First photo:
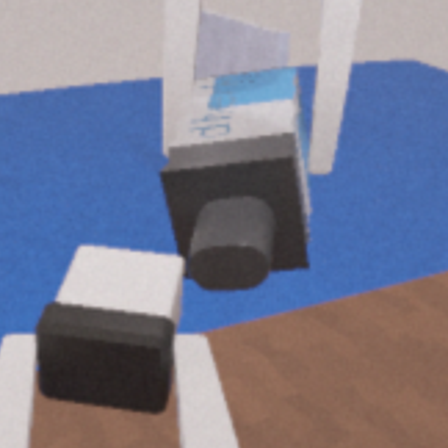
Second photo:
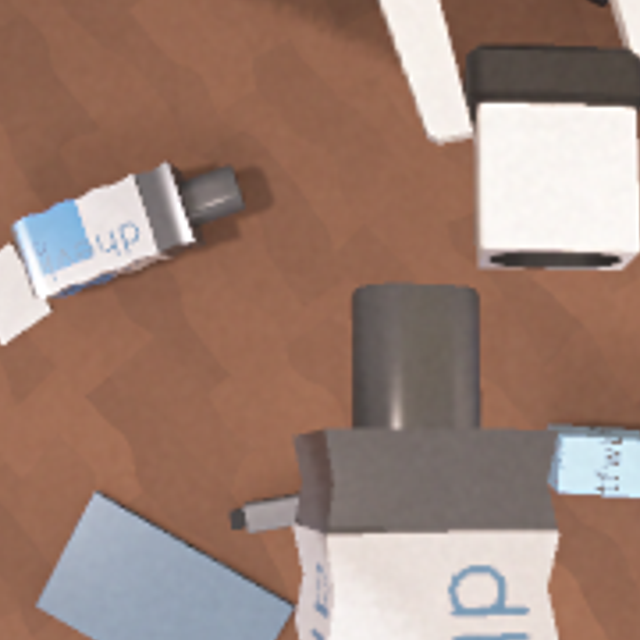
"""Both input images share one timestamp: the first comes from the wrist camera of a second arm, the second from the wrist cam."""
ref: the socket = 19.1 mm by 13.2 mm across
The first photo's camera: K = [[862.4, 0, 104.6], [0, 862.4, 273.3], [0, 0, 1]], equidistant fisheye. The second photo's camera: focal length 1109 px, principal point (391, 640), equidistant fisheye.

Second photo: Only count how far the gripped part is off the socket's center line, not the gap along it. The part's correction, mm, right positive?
20 mm
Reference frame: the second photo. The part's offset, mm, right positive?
-20 mm
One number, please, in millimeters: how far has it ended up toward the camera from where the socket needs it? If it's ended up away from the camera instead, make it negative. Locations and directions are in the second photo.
+4 mm
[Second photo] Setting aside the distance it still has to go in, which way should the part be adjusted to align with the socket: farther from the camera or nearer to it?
Farther
